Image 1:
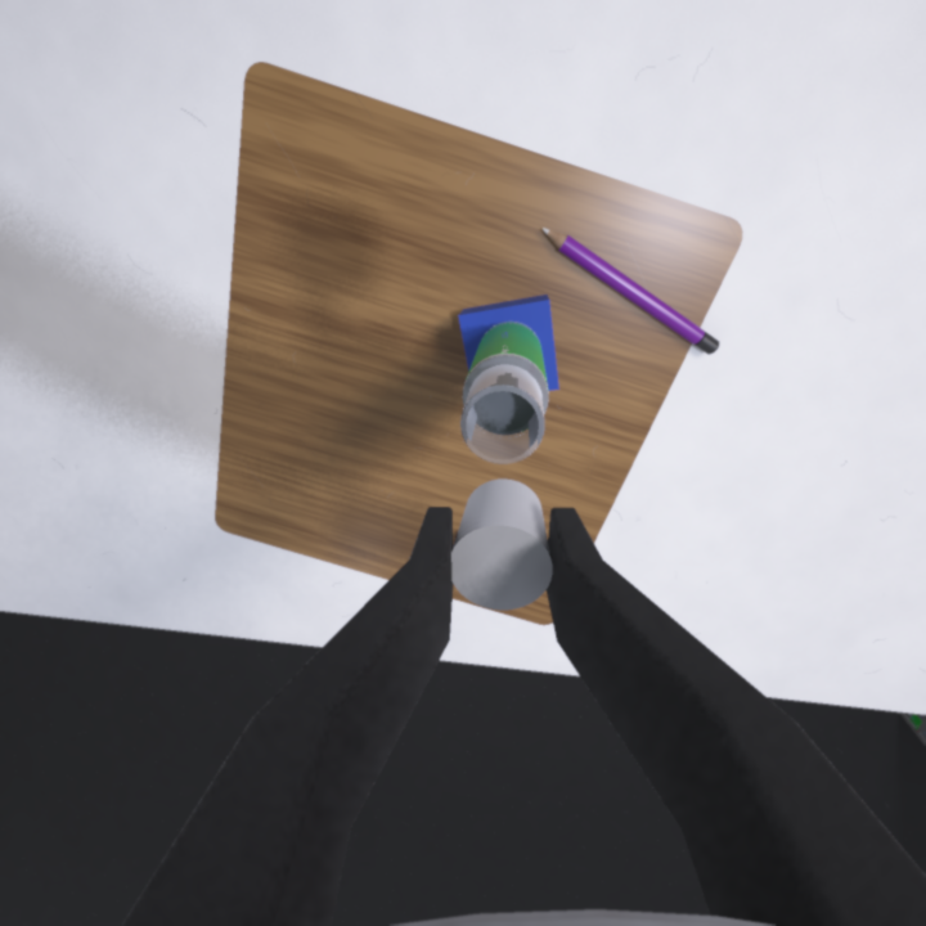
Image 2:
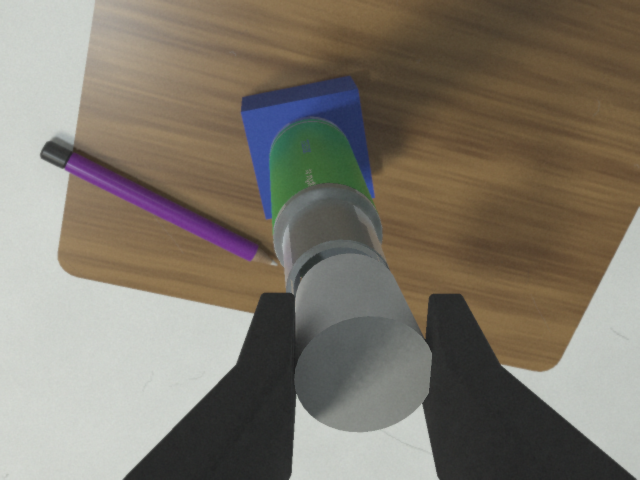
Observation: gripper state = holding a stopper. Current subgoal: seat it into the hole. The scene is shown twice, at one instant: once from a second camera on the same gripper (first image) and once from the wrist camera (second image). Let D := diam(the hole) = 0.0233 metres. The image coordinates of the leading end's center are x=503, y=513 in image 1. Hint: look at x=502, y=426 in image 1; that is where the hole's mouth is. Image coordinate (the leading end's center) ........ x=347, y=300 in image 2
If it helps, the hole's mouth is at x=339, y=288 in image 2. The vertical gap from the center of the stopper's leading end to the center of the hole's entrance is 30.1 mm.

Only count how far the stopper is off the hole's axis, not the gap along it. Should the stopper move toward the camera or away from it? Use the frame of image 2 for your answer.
away
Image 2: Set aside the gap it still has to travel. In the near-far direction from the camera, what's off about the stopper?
It's too near the camera.
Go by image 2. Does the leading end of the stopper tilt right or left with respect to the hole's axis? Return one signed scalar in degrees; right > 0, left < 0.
0
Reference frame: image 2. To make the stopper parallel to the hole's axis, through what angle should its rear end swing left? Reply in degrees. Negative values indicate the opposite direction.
0
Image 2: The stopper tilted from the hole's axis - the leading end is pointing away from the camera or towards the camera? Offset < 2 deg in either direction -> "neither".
neither
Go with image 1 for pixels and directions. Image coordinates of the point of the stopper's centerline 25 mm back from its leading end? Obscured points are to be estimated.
x=500, y=568
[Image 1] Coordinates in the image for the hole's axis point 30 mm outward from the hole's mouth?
x=498, y=466
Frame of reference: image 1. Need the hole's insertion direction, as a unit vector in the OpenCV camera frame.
[0.09, -0.43, 0.90]
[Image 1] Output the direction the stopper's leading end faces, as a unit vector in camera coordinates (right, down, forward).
[0.09, -0.42, 0.90]
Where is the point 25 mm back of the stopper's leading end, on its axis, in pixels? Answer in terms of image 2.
x=364, y=374
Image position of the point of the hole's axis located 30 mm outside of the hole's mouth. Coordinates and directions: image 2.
x=354, y=357
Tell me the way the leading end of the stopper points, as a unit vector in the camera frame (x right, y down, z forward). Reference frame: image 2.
[-0.08, -0.42, 0.90]
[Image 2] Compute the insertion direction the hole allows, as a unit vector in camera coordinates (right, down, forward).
[-0.08, -0.42, 0.90]
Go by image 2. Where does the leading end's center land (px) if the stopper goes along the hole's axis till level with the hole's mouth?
x=332, y=237
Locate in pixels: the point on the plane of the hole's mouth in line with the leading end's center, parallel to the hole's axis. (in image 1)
x=506, y=467
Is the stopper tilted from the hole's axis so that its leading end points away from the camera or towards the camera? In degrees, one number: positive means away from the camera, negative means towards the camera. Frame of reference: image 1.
0
